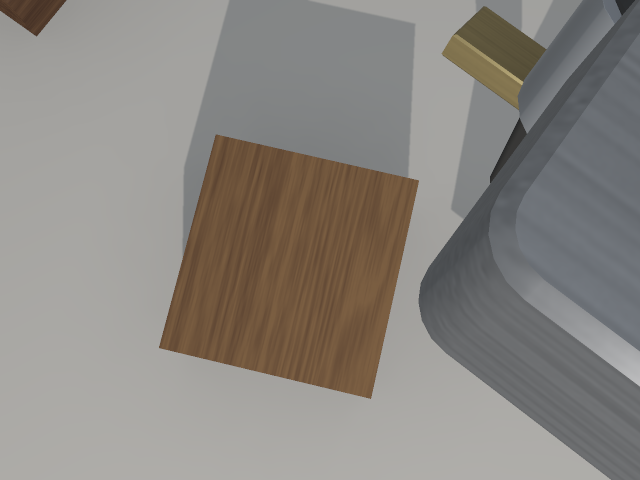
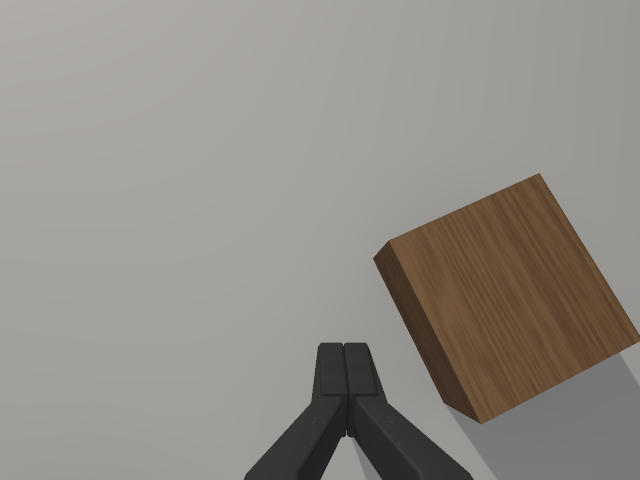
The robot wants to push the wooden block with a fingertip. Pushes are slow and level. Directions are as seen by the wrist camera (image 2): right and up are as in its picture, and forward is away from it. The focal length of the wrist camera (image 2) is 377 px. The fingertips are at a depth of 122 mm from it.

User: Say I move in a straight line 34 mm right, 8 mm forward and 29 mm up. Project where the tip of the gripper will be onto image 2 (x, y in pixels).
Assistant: (439, 270)

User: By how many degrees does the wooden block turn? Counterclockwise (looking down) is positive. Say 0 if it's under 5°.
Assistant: -18
